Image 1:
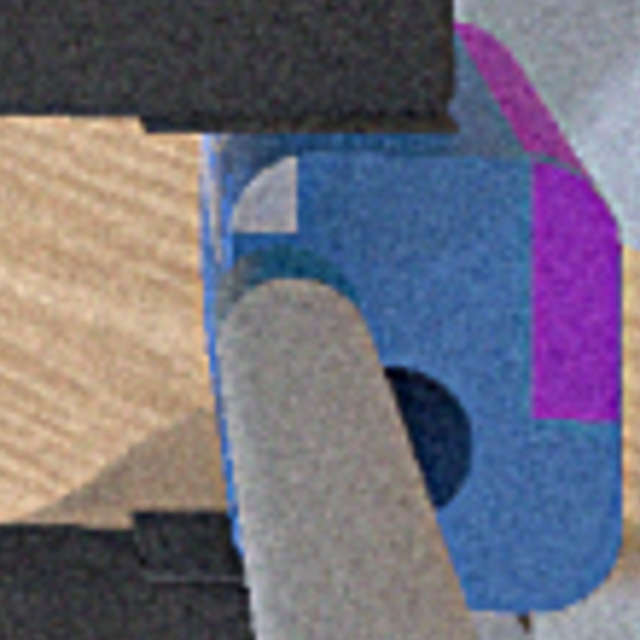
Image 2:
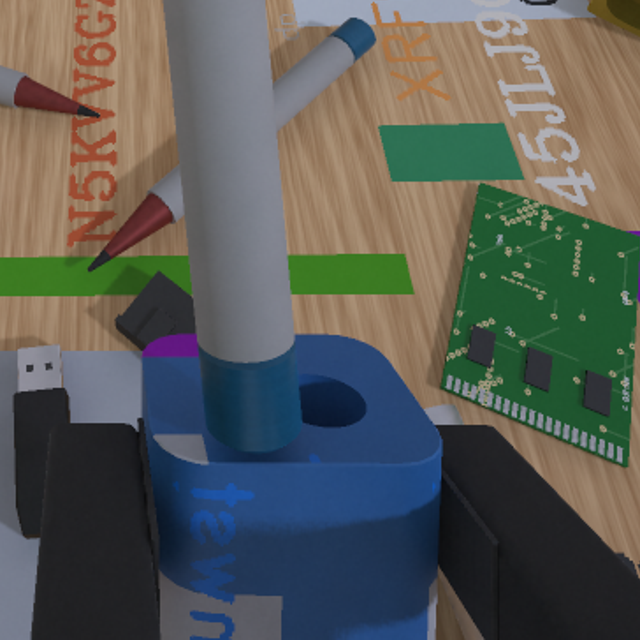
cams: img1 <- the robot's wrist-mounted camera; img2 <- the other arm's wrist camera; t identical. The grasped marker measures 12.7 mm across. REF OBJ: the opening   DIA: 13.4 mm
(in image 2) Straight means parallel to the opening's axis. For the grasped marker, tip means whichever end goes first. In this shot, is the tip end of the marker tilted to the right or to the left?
It's tilted to the right.

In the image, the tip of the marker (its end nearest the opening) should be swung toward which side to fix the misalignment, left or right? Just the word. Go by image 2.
left

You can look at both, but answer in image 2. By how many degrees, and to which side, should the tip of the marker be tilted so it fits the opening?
5.6° to the left

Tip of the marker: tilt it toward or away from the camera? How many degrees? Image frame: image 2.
Toward, 2.5°

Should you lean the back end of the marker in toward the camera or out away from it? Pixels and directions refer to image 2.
away

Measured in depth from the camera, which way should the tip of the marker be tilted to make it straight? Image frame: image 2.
Toward the camera

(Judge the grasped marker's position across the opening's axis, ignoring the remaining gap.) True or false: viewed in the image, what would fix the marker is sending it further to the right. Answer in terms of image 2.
True

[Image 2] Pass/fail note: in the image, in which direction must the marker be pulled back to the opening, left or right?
Right

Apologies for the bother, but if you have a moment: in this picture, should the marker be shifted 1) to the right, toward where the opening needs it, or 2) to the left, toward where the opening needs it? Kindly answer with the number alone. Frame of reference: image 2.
1

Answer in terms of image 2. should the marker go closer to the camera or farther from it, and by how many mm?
farther from the camera, 12.1 mm

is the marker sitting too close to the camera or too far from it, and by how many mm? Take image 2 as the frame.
too close to the camera, 12.1 mm
